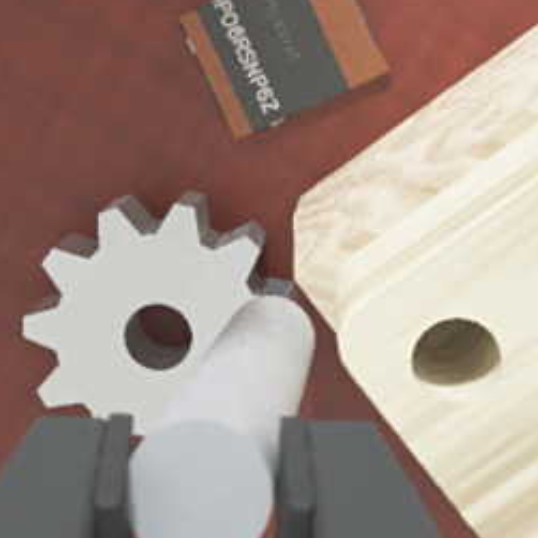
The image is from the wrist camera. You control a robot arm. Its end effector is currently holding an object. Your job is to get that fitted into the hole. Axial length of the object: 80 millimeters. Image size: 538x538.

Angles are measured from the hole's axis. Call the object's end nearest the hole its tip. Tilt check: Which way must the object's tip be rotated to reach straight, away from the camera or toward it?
The tip must be rotated 11° toward the camera.

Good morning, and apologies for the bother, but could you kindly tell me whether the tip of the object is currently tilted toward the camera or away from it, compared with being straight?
Away

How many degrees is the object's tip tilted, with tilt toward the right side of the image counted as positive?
2°

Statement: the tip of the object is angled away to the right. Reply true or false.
true

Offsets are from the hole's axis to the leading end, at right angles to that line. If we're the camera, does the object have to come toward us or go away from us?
away from us

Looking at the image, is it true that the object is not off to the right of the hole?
Yes
